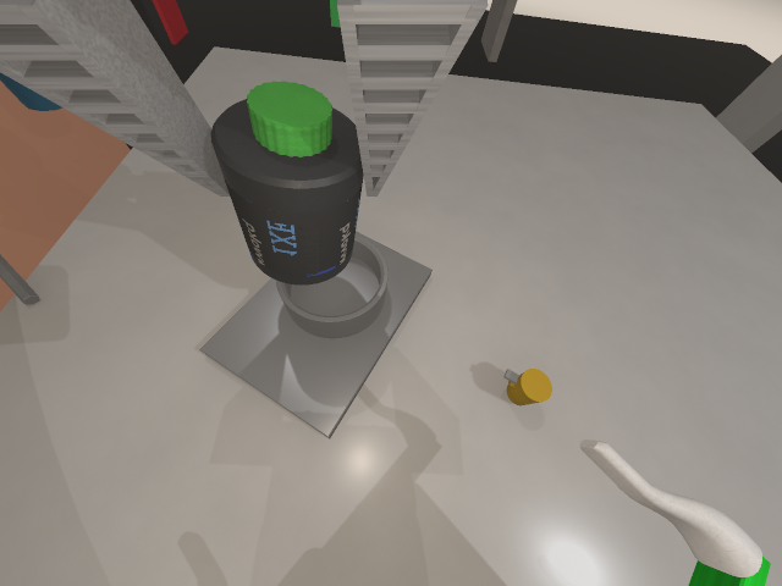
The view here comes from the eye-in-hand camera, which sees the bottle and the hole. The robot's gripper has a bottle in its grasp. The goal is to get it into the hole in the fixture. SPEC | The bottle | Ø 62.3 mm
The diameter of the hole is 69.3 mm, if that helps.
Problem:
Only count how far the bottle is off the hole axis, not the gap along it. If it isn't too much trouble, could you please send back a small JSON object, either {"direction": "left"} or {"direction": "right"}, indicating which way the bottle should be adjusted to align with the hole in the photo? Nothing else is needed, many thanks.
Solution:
{"direction": "right"}
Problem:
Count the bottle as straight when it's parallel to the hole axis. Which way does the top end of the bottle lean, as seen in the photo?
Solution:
Right
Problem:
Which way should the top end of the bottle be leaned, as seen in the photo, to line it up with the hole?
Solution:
Left
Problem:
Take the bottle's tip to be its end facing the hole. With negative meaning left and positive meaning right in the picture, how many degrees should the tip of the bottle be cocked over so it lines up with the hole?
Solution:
6°
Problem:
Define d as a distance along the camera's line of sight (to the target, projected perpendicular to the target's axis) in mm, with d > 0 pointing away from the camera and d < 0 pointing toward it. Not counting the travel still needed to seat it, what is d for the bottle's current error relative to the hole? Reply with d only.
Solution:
5.1
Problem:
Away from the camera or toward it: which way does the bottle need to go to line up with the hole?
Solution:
toward
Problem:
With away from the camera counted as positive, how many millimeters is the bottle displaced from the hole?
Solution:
5.1 mm
